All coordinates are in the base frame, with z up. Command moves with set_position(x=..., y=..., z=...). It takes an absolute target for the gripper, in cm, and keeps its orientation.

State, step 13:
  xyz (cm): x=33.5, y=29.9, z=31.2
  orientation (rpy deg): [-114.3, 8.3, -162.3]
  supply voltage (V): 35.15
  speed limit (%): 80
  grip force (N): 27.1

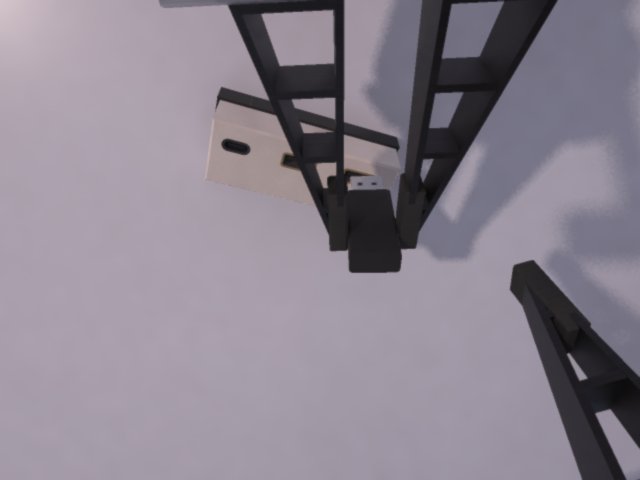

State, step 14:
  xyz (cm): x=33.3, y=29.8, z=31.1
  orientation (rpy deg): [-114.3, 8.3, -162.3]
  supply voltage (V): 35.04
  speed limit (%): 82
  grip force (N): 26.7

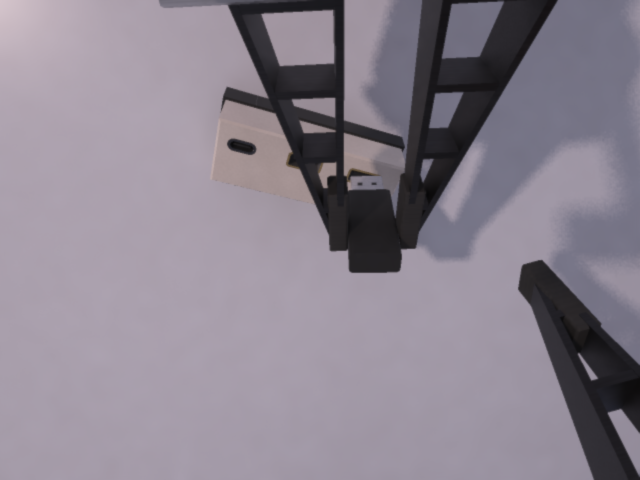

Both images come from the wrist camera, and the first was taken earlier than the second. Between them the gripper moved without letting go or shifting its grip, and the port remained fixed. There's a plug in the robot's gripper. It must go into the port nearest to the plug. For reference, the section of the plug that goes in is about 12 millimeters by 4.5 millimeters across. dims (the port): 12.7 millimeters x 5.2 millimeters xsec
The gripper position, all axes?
x=33.3, y=29.8, z=31.1

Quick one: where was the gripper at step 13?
x=33.5, y=29.9, z=31.2

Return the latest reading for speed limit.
82%
